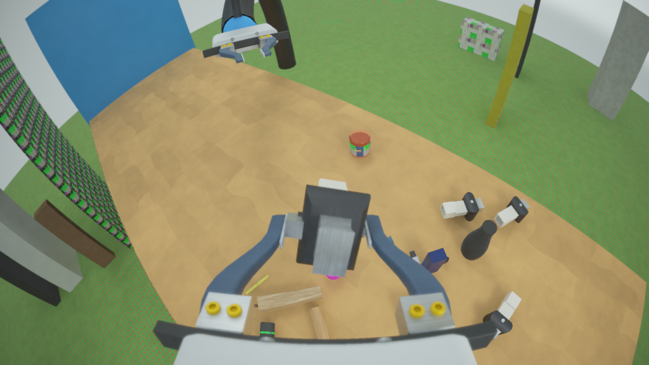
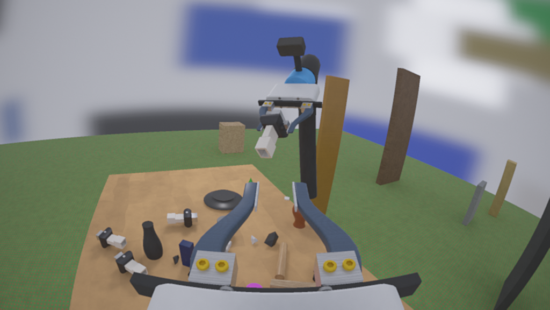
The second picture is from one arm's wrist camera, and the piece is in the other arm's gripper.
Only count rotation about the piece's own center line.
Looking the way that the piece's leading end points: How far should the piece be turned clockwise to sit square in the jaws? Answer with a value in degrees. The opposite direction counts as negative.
-9
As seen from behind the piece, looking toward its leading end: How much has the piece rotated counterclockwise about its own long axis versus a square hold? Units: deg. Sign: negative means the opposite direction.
-9
